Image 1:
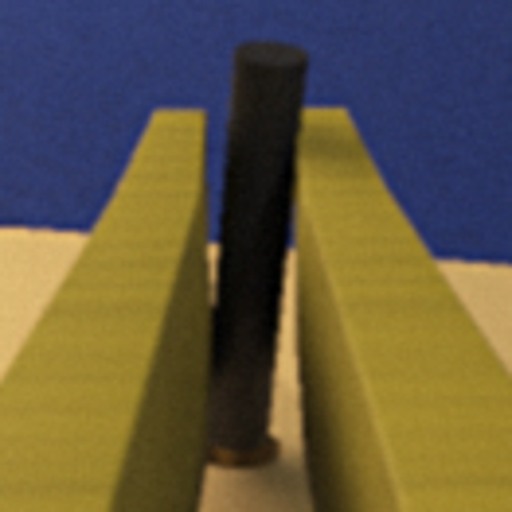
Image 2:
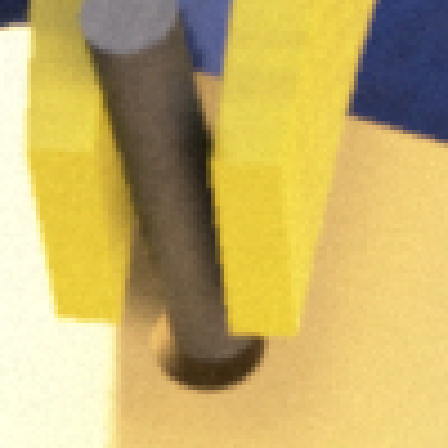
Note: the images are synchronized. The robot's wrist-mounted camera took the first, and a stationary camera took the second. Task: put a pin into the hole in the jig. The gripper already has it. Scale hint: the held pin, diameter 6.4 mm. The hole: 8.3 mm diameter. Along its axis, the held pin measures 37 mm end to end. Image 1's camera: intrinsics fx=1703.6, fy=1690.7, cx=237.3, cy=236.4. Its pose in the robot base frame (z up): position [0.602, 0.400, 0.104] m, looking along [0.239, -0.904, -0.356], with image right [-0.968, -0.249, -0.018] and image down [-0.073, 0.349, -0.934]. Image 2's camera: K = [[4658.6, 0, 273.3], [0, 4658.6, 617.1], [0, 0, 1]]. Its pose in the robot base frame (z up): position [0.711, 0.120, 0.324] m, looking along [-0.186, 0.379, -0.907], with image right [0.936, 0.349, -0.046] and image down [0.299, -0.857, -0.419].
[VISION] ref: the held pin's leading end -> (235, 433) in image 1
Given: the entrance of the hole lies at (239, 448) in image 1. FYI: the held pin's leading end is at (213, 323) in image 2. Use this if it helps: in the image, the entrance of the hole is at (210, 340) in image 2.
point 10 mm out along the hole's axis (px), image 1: (237, 352)
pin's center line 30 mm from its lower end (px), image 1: (263, 135)
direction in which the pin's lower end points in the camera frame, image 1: [-0.08, 0.91, 0.41]
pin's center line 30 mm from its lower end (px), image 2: (146, 79)
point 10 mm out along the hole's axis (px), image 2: (201, 273)
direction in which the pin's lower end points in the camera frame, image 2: [0.14, 0.48, 0.87]
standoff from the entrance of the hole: 2 mm
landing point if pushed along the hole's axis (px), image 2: (215, 335)
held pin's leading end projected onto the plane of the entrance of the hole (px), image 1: (235, 451)

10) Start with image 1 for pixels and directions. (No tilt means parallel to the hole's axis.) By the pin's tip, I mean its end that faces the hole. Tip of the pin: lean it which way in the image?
Right

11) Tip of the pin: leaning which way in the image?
Left

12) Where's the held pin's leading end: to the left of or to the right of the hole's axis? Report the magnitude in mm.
0 mm

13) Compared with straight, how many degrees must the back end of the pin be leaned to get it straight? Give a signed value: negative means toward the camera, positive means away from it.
+4°

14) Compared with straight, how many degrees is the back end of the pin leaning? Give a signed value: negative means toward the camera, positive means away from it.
-4°

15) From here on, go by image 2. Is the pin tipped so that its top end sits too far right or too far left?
left

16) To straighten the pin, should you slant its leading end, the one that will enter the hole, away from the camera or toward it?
away

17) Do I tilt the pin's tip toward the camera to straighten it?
No.
